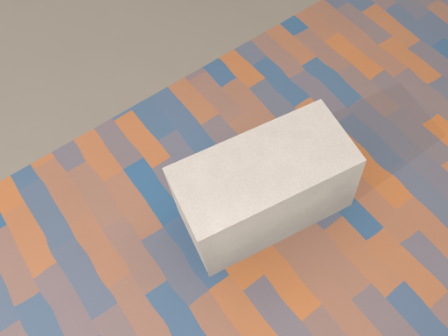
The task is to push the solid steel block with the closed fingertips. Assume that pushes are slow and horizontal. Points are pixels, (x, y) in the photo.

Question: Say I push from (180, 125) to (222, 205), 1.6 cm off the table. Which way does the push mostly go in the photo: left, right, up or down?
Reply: down

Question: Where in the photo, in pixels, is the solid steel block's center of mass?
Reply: (265, 188)

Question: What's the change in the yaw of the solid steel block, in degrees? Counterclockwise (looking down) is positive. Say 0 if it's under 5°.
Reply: 25
